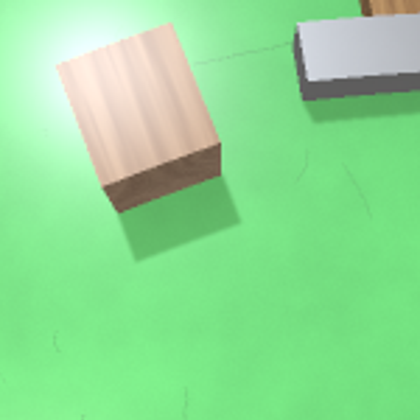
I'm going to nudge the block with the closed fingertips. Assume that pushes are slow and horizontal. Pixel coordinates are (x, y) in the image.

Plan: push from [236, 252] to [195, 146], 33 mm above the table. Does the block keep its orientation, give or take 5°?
No.
